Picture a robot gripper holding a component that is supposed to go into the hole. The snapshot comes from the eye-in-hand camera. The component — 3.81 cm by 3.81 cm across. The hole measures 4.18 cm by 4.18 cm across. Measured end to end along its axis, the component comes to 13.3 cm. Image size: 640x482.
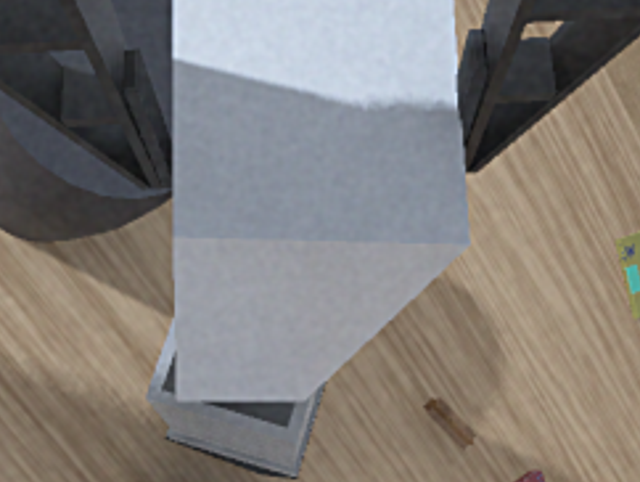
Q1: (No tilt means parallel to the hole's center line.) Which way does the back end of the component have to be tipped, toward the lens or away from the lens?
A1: Away from the lens

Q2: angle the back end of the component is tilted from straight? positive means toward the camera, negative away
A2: +5°

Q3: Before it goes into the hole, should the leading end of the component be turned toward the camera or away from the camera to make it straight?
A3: toward

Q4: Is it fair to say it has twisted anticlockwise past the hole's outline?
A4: Yes

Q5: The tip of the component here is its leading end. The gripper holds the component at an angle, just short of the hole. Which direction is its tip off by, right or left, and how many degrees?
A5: Left, 7 degrees

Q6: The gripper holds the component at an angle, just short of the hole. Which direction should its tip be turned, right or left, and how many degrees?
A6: Right, 7 degrees

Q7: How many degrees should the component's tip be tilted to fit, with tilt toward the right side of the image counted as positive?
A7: 7°
